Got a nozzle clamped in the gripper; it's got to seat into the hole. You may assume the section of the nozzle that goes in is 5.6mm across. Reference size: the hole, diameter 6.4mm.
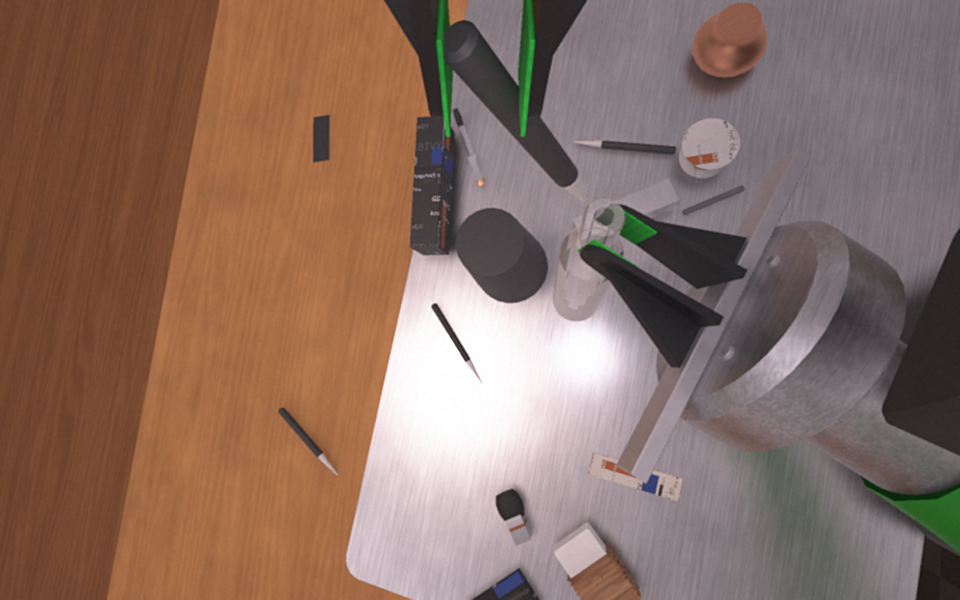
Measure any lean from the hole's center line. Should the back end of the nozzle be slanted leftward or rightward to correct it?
It should be slanted rightward.
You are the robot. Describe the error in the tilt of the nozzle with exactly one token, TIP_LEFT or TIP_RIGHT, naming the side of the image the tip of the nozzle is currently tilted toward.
TIP_RIGHT
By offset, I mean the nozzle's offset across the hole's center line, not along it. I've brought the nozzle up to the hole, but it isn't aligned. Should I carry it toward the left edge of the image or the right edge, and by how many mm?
The right edge, 6 mm
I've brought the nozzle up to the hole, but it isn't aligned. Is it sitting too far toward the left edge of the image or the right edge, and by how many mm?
The left edge, 6 mm
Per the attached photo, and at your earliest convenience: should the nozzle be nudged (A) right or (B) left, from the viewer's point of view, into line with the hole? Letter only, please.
A
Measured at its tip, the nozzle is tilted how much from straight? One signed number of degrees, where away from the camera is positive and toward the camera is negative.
+14.2°
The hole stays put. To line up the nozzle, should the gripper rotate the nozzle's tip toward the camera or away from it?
Rotate the tip 14.2° toward the camera.
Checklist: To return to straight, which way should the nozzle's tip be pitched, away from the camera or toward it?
The tip should be pitched 14.2° toward the camera.
